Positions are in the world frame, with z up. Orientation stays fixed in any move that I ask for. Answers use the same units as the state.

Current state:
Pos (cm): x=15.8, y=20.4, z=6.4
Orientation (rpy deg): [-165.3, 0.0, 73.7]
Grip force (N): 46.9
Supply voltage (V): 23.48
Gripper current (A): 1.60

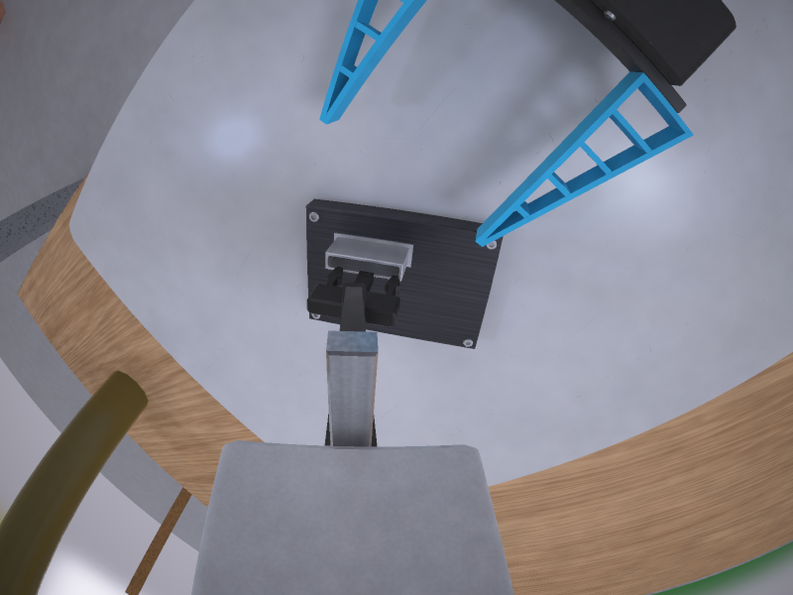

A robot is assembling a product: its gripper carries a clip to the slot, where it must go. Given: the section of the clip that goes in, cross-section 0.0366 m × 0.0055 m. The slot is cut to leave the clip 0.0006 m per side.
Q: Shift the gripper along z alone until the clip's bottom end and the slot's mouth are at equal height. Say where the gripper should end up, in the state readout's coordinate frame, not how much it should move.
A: x=15.8, y=20.4, z=6.2
